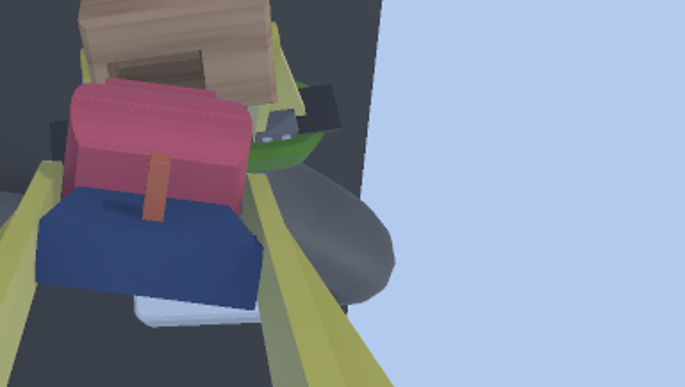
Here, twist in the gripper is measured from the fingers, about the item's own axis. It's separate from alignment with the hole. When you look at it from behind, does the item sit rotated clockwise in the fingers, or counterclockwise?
clockwise
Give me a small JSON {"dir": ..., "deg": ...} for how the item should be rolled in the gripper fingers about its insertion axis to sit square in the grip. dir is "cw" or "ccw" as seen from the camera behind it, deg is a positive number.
{"dir": "ccw", "deg": 4}
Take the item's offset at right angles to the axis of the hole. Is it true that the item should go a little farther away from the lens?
Yes
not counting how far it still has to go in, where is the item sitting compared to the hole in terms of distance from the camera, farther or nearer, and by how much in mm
nearer, 3.1 mm
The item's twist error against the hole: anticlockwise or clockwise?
The twist error is clockwise.
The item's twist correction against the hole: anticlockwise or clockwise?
The twist correction is anticlockwise.
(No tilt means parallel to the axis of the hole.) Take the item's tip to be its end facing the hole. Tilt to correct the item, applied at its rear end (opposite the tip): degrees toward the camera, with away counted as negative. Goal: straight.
-15°
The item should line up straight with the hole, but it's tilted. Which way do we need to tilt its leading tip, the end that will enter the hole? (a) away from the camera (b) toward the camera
b
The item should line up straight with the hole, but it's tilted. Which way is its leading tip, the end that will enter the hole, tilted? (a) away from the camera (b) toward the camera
a
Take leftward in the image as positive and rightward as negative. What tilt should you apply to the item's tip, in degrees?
2°
